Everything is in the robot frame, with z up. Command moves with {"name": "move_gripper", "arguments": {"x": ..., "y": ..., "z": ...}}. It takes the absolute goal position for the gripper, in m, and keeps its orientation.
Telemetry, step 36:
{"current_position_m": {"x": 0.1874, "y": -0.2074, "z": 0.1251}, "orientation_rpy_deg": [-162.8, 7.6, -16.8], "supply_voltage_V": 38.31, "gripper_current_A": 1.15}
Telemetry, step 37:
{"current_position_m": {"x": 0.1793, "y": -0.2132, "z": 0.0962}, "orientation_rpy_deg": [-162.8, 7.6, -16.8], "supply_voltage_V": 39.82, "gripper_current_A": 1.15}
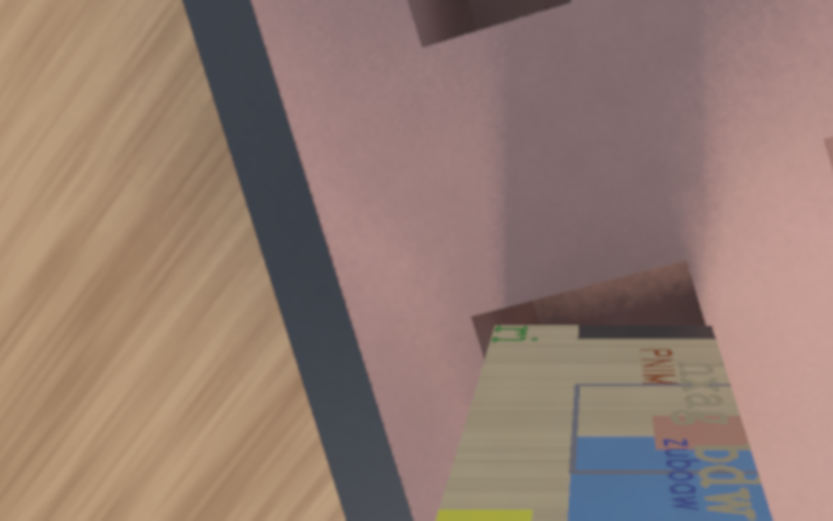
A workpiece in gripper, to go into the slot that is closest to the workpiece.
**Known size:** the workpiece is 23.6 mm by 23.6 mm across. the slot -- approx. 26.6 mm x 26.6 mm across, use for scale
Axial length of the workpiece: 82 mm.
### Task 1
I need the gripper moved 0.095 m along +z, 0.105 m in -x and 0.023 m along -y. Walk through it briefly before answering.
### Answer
Now at {"x": 0.1793, "y": -0.2132, "z": 0.0962}
Move by {"x": -0.1050, "y": -0.0230, "z": 0.0950}
x: 0.1793 - 0.1050 = 0.0743
y: -0.2132 - 0.0230 = -0.2362
z: 0.0962 + 0.0950 = 0.1912
Answer: {"name": "move_gripper", "arguments": {"x": 0.0743, "y": -0.2362, "z": 0.1912}}

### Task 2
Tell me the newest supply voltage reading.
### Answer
39.82 V
